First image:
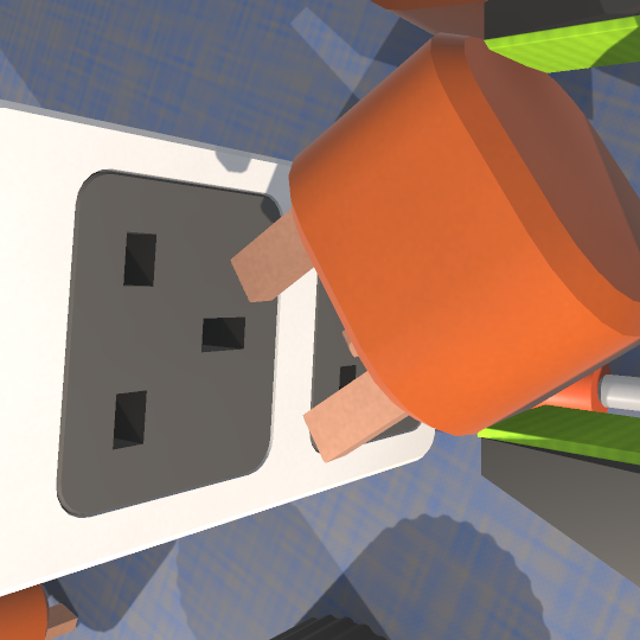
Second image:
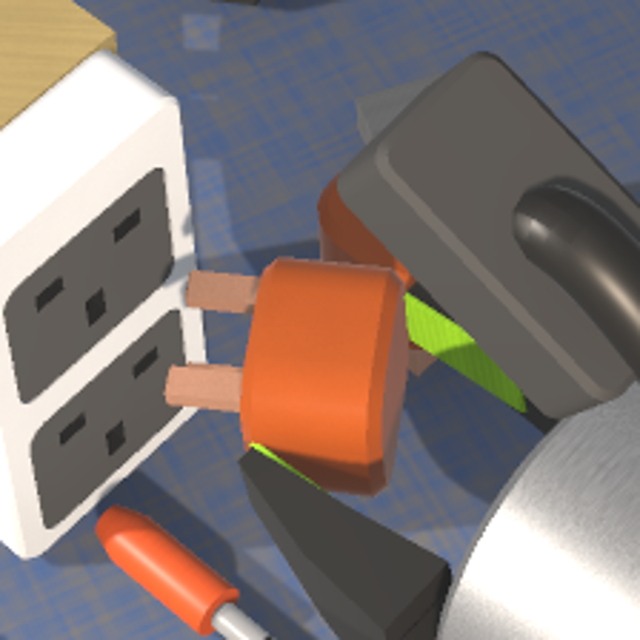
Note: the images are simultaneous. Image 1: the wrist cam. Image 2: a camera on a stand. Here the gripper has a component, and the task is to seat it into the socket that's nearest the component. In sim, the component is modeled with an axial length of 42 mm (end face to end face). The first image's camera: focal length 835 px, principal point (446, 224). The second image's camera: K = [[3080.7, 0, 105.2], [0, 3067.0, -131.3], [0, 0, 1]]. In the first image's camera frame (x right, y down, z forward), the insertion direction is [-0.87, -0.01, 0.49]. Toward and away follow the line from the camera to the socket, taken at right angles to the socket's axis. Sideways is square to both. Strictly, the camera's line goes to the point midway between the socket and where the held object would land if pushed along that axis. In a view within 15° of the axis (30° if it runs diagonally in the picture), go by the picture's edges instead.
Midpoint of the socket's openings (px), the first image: (187, 336)
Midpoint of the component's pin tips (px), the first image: (330, 349)
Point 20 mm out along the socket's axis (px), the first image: (292, 346)
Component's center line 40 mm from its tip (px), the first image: (564, 181)
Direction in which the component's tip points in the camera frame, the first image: [-0.73, 0.55, 0.40]
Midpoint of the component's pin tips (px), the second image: (182, 361)
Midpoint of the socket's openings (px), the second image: (92, 286)
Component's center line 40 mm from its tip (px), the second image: (382, 382)
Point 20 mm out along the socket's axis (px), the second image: (163, 341)
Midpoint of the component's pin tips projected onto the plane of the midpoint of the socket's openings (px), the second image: (93, 291)
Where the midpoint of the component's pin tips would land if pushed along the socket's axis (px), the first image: (196, 335)
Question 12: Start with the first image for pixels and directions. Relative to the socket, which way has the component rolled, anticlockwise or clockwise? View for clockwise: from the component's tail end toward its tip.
Anticlockwise
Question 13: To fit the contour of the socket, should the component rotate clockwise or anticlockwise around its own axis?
Clockwise
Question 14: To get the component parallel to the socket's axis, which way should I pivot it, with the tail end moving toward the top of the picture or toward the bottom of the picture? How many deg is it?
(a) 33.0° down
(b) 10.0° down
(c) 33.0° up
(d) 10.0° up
a
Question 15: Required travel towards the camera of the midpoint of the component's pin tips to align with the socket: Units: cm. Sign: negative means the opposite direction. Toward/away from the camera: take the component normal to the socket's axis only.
0.17
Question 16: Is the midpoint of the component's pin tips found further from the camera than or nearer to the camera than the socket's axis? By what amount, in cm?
Further, 0.17 cm
